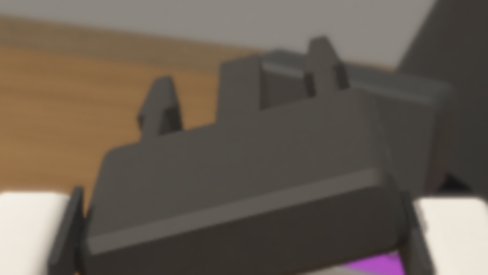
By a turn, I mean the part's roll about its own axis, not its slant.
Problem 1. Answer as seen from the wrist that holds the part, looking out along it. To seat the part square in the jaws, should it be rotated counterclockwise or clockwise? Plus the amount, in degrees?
Clockwise, 16°
